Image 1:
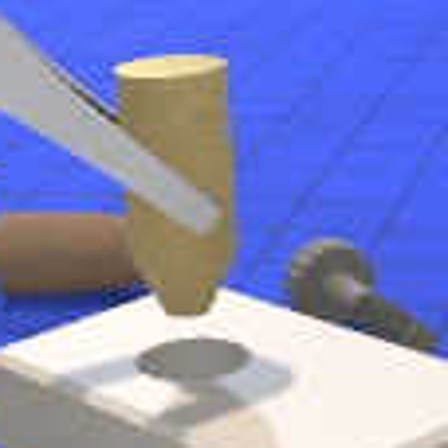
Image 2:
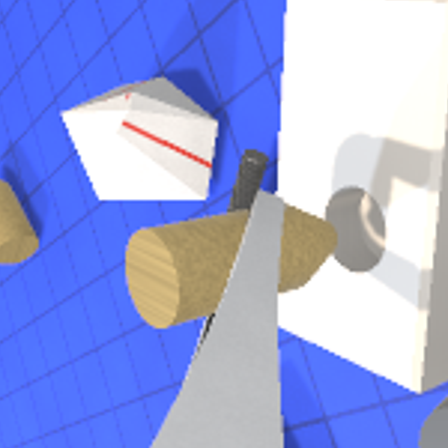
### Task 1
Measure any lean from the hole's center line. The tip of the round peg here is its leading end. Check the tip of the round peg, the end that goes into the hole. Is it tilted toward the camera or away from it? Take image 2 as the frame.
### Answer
Toward the camera
